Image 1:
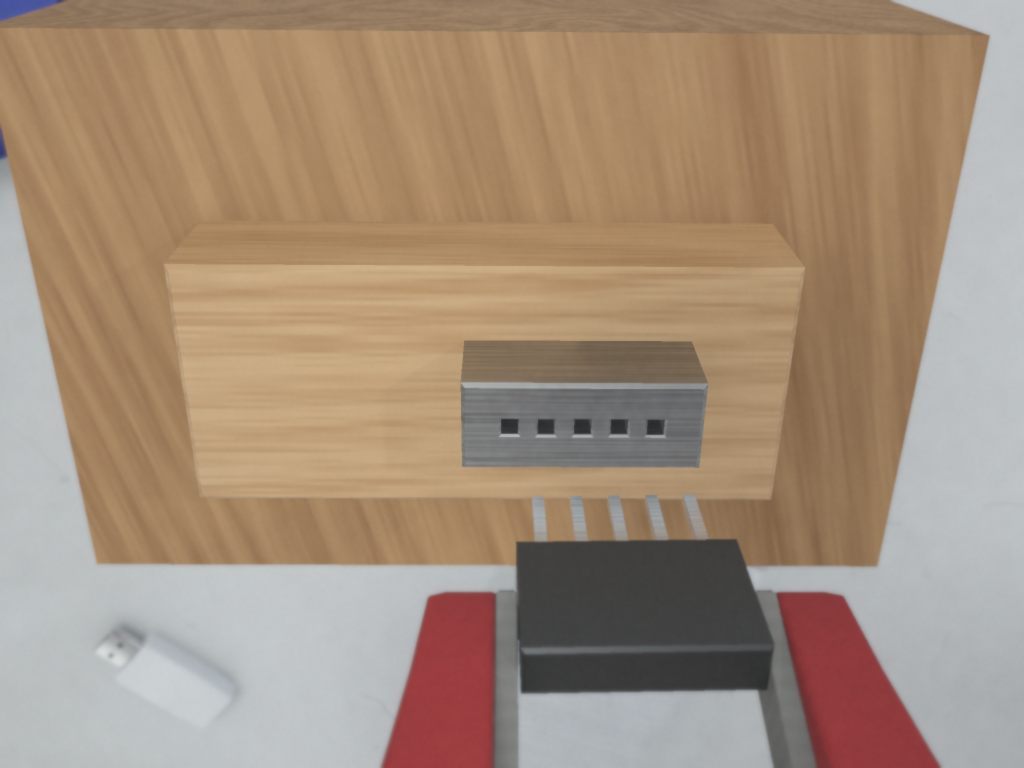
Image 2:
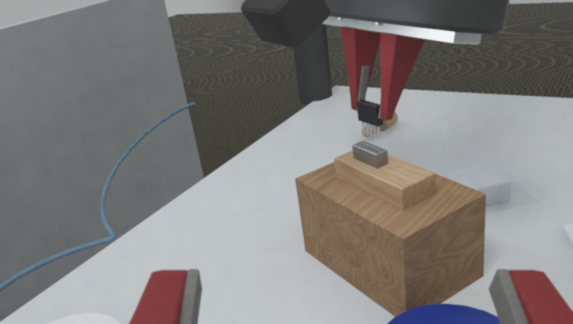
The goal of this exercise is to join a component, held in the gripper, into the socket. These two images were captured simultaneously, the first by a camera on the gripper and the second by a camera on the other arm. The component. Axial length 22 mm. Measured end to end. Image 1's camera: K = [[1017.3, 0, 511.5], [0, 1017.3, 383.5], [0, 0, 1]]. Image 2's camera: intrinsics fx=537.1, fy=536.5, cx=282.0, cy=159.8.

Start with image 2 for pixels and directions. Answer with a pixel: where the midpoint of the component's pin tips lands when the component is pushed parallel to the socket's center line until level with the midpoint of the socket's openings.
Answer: (372, 143)
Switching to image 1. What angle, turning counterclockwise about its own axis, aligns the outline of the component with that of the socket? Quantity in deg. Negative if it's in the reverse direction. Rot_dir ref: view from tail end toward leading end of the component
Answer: -0.5
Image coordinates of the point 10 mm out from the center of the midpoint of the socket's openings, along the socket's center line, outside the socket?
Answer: (590, 484)
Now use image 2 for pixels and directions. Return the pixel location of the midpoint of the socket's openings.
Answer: (369, 147)
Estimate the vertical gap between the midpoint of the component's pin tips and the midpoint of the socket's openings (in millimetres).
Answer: 5.6 mm
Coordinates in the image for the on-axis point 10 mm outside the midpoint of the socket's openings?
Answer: (368, 132)
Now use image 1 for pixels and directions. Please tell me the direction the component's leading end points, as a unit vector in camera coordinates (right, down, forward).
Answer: [-0.02, -0.47, 0.88]
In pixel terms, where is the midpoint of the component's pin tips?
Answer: (613, 500)
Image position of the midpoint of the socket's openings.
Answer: (582, 428)
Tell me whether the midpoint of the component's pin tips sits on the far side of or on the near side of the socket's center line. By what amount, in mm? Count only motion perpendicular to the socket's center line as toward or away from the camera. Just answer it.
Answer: Far side, 4.9 mm
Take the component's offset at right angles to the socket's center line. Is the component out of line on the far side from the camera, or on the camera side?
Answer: On the far side from the camera, 4.9 mm.
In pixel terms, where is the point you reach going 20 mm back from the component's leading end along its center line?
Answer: (642, 650)
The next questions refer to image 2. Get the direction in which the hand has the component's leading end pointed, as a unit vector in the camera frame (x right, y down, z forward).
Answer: [0.13, 0.91, 0.40]
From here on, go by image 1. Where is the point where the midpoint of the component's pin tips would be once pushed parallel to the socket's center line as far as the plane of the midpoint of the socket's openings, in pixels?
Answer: (607, 468)
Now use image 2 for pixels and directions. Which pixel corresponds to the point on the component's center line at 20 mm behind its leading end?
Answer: (369, 106)
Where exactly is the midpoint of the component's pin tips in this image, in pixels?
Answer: (371, 135)
